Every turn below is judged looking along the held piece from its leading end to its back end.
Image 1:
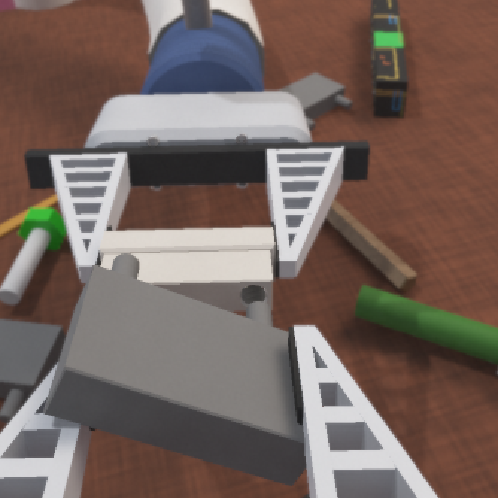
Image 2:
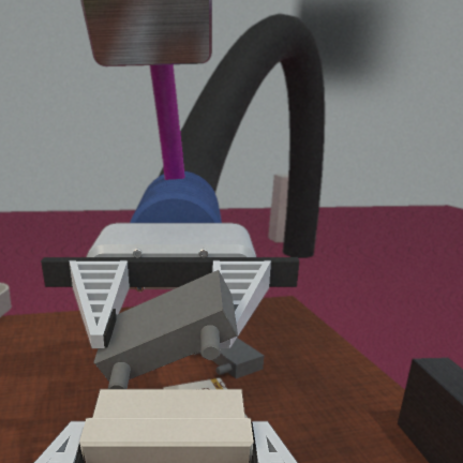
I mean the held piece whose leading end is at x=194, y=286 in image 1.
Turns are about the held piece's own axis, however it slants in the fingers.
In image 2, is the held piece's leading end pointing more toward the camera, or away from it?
toward
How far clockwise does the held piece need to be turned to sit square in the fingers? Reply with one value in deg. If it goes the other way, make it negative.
27
